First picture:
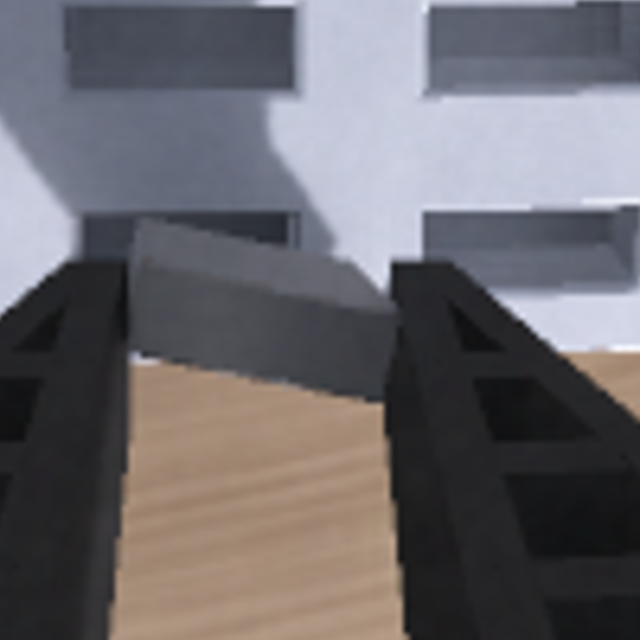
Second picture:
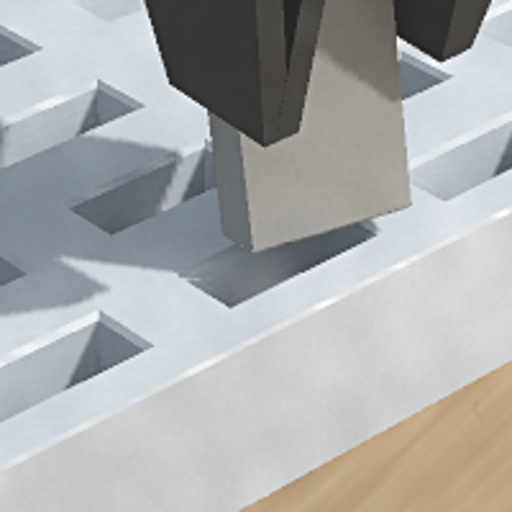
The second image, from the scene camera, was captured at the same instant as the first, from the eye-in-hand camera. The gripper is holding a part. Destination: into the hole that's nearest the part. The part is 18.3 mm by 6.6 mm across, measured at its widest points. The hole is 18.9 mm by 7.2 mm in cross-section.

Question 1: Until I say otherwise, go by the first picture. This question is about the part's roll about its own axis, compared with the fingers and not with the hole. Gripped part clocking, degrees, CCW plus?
-12°
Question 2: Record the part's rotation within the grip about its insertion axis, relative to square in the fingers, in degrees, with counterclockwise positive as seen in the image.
-12°
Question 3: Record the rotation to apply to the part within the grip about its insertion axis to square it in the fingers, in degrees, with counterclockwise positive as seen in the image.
+12°
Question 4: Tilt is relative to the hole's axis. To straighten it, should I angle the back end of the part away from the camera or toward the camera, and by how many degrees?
Away from the camera, 13 degrees
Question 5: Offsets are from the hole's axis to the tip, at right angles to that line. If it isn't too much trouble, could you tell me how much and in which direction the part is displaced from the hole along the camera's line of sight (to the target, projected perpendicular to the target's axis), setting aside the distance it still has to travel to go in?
0.8 mm away from the camera
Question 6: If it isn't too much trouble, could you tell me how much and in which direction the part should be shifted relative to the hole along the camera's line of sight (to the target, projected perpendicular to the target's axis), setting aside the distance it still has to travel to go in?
0.8 mm toward the camera
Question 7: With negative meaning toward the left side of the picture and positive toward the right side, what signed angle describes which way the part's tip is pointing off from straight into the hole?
-3°
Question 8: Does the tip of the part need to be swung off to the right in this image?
Yes.
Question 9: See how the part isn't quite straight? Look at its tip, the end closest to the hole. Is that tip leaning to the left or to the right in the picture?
Left
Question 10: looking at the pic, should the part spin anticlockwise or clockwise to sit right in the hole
anticlockwise
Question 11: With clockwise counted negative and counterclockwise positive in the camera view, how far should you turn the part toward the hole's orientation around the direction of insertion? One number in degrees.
+13°
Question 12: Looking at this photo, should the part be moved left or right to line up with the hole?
It should be moved left.
